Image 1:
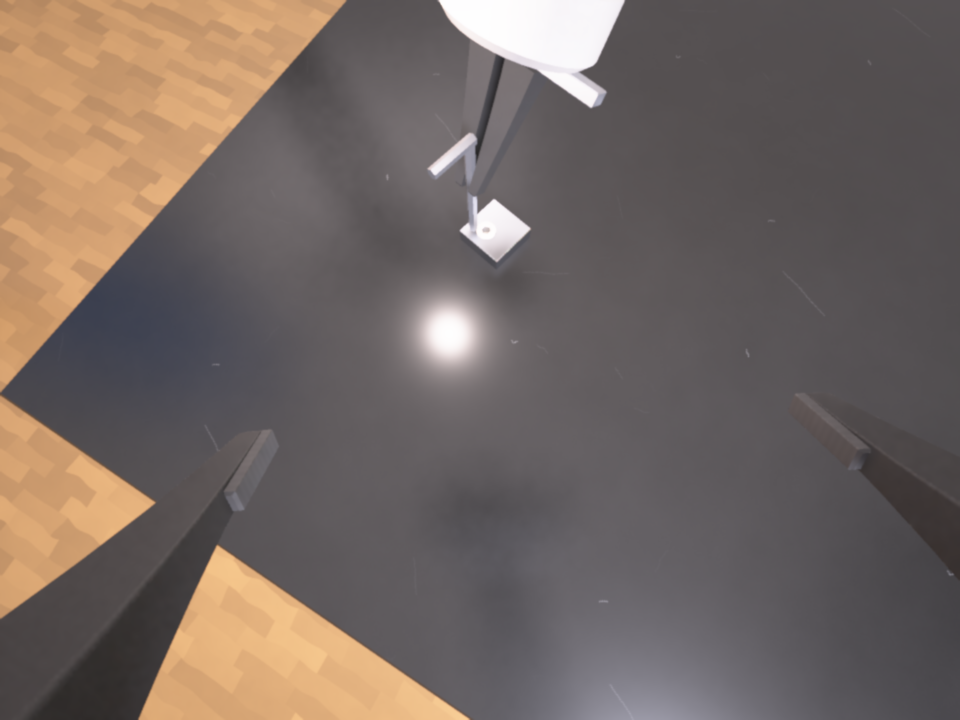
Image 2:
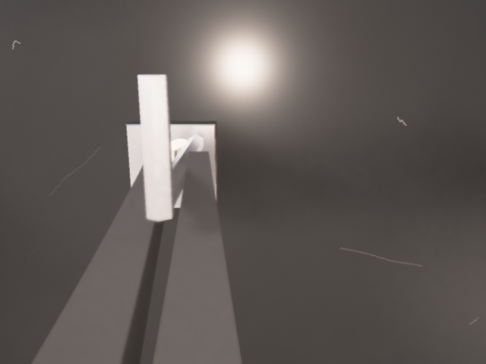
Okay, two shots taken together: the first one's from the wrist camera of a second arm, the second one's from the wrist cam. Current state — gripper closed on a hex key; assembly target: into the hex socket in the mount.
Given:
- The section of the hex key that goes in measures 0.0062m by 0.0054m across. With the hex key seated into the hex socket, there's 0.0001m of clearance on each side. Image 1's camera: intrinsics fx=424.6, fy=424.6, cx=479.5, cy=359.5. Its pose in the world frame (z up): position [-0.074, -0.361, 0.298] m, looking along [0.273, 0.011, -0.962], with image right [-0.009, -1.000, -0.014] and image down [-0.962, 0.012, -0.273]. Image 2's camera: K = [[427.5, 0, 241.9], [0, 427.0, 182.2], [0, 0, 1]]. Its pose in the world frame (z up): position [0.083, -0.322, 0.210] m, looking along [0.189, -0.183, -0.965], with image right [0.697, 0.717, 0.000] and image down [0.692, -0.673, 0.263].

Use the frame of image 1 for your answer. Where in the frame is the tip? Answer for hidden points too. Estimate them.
(473, 227)
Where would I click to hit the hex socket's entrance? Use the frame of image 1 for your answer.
(486, 229)
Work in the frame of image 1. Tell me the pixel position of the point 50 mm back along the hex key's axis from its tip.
(470, 177)
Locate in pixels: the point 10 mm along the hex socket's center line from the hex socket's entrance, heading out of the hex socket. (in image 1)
(486, 220)
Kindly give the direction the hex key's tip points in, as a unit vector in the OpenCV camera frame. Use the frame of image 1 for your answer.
[0.01, 0.27, 0.96]
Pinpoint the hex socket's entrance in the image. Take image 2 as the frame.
(181, 156)
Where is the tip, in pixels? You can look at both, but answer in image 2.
(196, 142)
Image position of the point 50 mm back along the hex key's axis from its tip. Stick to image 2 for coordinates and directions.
(177, 173)
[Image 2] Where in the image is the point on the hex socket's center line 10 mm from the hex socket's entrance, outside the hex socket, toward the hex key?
(177, 161)
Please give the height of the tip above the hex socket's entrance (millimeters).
1.7 mm
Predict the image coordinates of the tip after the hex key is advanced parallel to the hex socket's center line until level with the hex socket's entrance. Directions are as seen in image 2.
(197, 141)
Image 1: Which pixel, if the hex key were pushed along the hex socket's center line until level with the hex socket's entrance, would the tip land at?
(473, 229)
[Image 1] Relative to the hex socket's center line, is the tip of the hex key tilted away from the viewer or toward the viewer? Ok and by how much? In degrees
0.0°
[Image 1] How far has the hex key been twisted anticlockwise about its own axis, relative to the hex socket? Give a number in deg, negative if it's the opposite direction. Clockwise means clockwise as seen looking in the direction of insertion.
0.0
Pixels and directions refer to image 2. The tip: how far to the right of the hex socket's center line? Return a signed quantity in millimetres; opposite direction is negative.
+6.4
